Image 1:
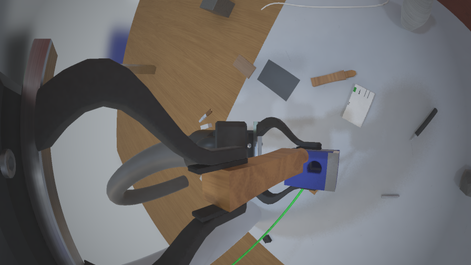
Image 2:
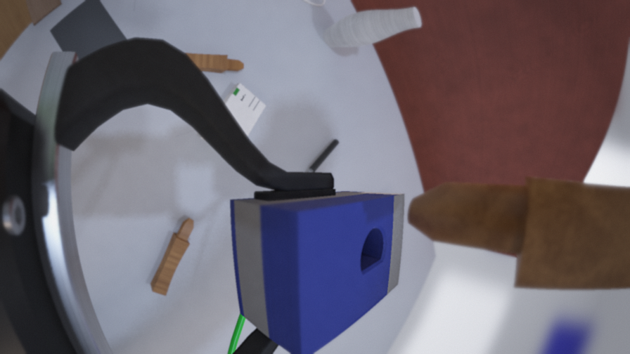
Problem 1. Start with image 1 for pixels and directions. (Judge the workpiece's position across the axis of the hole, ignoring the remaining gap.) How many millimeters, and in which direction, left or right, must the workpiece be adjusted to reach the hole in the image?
6.8 mm, right

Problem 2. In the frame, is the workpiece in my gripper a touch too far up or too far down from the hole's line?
up

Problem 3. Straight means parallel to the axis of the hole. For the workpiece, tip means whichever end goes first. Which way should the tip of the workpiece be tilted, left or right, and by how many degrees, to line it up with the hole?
Left, 7.0 degrees

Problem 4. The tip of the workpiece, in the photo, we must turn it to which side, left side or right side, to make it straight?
left
